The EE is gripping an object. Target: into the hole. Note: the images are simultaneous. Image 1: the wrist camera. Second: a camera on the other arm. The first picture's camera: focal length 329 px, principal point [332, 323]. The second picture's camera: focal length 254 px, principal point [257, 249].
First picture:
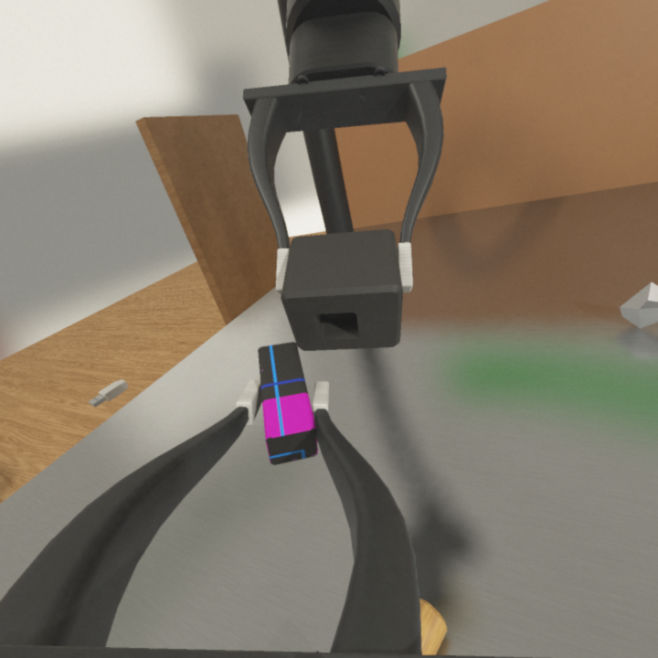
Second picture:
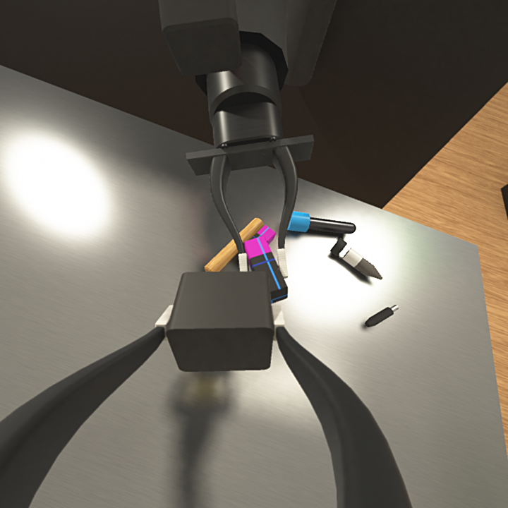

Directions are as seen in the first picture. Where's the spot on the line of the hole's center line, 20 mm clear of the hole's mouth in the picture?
[335, 370]
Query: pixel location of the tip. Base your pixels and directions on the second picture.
[276, 296]
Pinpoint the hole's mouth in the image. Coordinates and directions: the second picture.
[232, 294]
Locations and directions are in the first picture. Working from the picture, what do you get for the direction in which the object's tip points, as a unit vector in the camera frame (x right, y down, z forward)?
[-0.23, -0.59, 0.77]
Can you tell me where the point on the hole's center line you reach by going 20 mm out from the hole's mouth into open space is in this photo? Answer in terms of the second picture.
[234, 269]
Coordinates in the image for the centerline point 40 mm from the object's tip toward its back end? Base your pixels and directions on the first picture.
[292, 441]
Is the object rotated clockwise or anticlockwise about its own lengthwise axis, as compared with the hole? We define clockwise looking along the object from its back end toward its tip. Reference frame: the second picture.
clockwise
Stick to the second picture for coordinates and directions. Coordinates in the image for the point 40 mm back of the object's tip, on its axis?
[255, 248]
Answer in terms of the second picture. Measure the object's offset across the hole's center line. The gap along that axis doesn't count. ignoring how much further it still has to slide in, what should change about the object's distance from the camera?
make it closer
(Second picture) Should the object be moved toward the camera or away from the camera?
toward the camera
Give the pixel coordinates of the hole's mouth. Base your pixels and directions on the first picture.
[337, 326]
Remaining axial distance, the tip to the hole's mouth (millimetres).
6.6 mm
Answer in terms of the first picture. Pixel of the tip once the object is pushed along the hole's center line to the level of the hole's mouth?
[281, 345]
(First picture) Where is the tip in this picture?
[279, 358]
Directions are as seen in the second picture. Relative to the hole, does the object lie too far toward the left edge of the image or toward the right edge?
It lies too far toward the right edge.
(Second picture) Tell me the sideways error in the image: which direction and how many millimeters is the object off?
Right, 25.0 mm
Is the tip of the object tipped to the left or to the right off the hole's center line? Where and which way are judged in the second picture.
right
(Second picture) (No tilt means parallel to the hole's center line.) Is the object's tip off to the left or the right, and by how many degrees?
The right, 16.3°
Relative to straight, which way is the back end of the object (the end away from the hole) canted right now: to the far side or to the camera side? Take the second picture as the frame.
Camera side
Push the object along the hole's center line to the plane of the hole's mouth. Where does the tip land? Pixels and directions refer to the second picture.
[277, 305]
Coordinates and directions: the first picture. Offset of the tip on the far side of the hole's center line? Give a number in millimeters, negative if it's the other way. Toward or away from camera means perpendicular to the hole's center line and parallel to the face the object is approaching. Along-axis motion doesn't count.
16.1
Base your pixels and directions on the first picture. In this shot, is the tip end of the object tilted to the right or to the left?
It's tilted to the left.
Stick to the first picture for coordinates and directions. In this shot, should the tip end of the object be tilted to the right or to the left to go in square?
It should be tilted to the right.
